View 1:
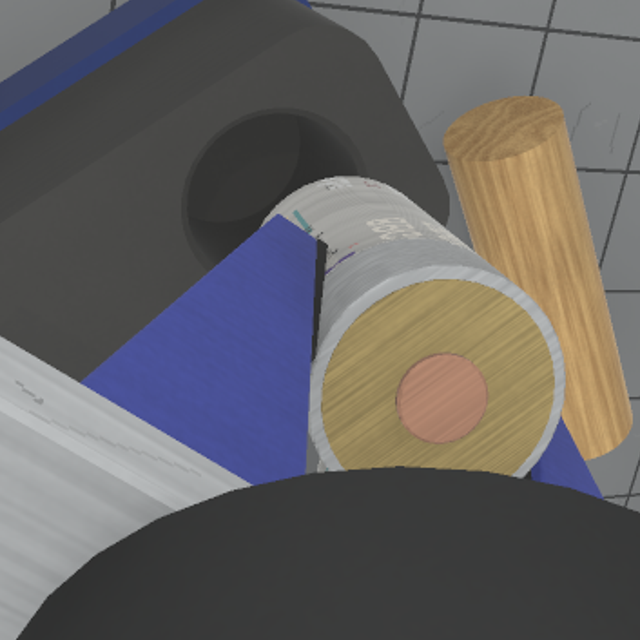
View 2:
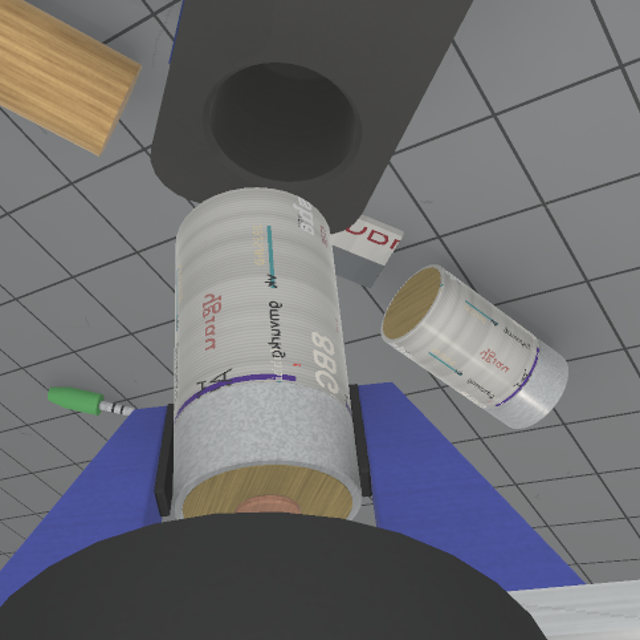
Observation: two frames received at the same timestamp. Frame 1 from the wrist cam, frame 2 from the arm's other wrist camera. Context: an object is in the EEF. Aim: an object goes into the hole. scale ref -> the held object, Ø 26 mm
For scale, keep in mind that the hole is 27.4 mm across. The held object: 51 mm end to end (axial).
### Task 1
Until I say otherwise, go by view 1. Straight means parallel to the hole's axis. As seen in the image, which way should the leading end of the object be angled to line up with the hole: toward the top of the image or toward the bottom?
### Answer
top
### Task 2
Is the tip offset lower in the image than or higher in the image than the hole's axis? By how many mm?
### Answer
0.6 mm lower
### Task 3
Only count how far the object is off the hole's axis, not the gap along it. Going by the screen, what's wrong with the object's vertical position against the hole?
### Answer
It's low
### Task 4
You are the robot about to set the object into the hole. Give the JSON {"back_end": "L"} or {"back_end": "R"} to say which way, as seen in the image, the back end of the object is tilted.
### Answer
{"back_end": "L"}
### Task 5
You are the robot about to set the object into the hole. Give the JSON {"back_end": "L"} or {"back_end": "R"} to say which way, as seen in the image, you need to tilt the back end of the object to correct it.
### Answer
{"back_end": "R"}
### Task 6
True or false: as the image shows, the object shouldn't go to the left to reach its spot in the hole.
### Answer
False
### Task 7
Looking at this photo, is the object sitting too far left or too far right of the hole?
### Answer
It's sitting too far right.
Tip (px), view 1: (344, 272)
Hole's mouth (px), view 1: (277, 203)
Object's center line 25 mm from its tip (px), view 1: (384, 324)
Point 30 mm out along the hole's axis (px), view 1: (342, 271)
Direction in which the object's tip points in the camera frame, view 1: [-0.23, -0.27, 0.94]
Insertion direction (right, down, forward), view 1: [-0.37, -0.37, 0.85]
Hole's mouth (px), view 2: (281, 129)
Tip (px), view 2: (253, 244)
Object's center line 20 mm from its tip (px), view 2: (258, 338)
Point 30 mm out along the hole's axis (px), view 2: (257, 249)
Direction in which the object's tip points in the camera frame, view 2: [-0.04, -0.82, 0.57]
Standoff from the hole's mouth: 28.9 mm
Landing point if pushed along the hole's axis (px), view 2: (276, 129)
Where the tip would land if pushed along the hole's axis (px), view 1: (282, 207)
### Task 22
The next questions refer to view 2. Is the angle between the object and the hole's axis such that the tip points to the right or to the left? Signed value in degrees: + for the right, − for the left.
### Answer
-11
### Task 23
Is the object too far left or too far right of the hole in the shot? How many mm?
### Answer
Left, 0.9 mm
